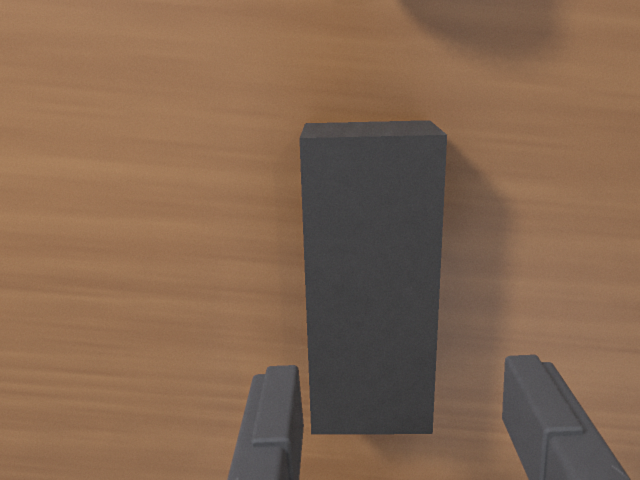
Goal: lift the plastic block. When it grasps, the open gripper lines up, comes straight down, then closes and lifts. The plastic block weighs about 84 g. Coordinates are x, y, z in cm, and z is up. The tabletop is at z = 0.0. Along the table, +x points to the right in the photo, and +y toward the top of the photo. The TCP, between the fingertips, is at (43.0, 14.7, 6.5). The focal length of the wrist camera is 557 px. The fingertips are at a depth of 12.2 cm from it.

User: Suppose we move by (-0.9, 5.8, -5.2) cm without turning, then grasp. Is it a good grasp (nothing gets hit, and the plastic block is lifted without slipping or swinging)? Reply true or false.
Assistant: false
